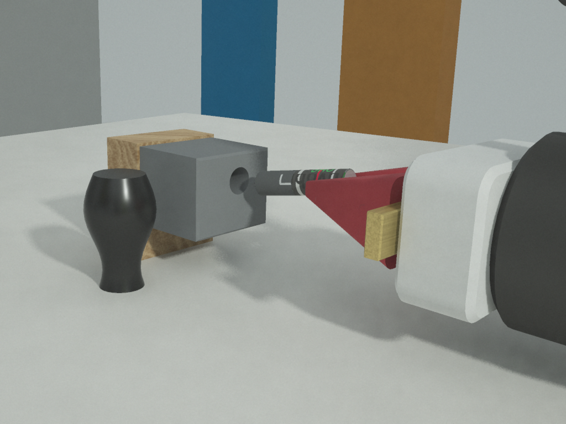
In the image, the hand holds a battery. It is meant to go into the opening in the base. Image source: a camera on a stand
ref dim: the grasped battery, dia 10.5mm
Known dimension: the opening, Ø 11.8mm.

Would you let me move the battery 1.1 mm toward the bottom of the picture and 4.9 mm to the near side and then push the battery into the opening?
Not yet. Swing the battery's tail end 10° toward the bottom of the picture, pivoting on its tip. Then make that move, and slide it straight in.
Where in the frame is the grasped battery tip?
(261, 183)
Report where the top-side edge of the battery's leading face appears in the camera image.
(262, 171)
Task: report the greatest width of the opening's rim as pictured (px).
28 px
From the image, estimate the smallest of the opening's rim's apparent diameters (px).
19 px
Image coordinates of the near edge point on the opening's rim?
(230, 178)
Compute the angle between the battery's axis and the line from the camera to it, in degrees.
51°
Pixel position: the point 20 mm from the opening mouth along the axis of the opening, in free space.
(274, 189)
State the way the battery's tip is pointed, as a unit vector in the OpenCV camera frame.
[-0.79, -0.01, 0.61]
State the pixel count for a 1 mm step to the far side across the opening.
1.6
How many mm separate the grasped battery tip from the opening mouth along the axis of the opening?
8.4 mm
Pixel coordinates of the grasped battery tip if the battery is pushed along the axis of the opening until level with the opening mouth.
(247, 180)
